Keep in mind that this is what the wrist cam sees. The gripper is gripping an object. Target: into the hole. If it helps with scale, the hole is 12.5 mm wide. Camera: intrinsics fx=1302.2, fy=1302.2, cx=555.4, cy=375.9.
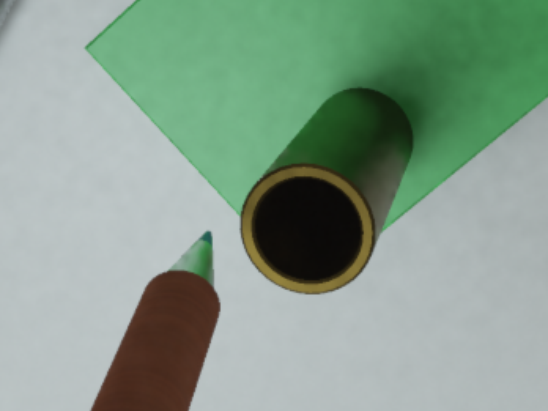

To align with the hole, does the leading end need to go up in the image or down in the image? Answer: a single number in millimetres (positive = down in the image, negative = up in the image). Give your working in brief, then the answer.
Leading end at (208, 233), hole at (307, 231)
Gap along the axis ≈ 2.8 mm
Pushed straight in, it lands at (214, 227)
Its miss has a component of 4.1 px up in the image
Scale that way ≈ 8.23 px/mm
Offset = 4.1 / 8.23 = 0.5 mm
So: 0.5
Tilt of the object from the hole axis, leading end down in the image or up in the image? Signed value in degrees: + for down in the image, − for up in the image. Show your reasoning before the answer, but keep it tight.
Leading end at (208, 233)
30 mm back along its center line: (160, 358)
If it were straight, that would be at (135, 318)
The difference has a component of 41.7 px down in the image
At about 9.9 px/mm, that's 41.7 / 9.9 = 4.2 mm
Its rear end leans asin(4.2 / 30) = 8° that way, so its leading end points up in the image
So: -8
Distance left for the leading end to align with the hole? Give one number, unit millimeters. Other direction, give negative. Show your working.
Leading end at (208, 233), hole at (307, 231)
Gap along the axis ≈ 2.8 mm
Pushed straight in, it lands at (214, 227)
Its miss has a component of 93.0 px left
Scale that way ≈ 8.48 px/mm
Offset = 93.0 / 8.48 = 11.0 mm
So: -11.0
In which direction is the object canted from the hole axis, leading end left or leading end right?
left
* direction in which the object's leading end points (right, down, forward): [-0.08, -0.50, 0.86]
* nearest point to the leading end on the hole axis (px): (303, 237)
